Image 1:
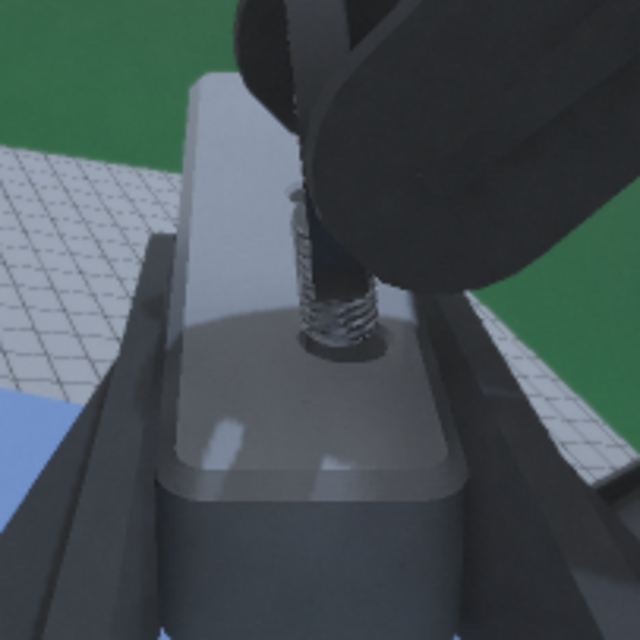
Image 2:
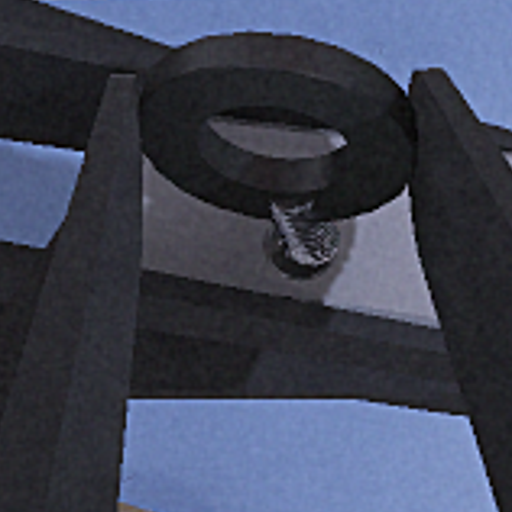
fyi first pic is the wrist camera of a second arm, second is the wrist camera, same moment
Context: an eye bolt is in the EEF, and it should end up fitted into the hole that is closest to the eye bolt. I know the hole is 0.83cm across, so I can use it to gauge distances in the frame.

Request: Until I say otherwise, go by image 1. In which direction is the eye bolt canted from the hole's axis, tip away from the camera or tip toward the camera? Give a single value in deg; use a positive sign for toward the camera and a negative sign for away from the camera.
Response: -13
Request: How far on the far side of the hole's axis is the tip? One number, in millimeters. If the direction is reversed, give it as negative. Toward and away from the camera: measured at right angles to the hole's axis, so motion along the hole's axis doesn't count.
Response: 1.4
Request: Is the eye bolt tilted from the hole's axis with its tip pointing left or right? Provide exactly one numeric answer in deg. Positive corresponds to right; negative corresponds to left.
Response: 4
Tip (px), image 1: [340, 322]
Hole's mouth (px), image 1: [346, 338]
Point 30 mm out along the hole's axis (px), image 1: [352, 54]
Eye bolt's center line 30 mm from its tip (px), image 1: [318, 69]
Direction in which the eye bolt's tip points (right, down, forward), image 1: [0.12, 0.86, 0.50]
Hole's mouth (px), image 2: [299, 245]
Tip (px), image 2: [311, 240]
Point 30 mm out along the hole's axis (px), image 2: [308, 141]
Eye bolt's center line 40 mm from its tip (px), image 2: [250, 57]
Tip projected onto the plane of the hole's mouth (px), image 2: [311, 243]
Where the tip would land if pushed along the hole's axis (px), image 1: [340, 331]
